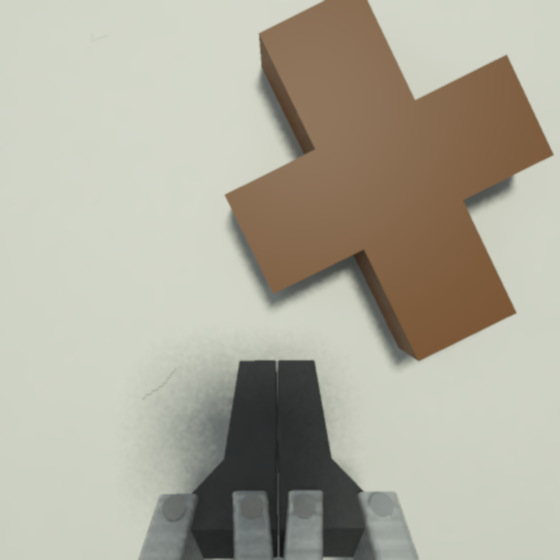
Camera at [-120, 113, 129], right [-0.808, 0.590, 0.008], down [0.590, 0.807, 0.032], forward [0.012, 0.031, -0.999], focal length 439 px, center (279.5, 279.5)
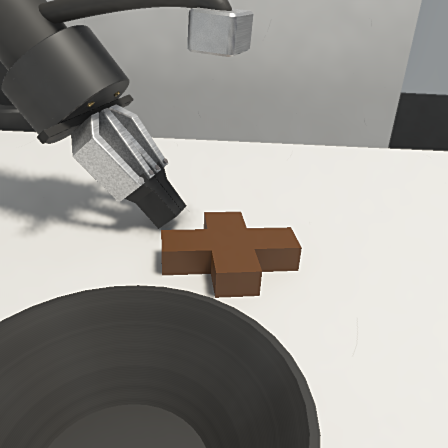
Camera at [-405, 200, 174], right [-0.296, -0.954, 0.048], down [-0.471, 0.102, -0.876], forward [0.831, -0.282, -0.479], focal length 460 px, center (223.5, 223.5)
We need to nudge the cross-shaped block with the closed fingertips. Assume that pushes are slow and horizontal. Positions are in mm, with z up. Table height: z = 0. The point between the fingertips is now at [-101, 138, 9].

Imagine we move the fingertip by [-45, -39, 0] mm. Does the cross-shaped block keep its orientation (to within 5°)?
No

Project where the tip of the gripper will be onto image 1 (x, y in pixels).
[327, 168]

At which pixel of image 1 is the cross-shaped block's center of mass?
[380, 181]
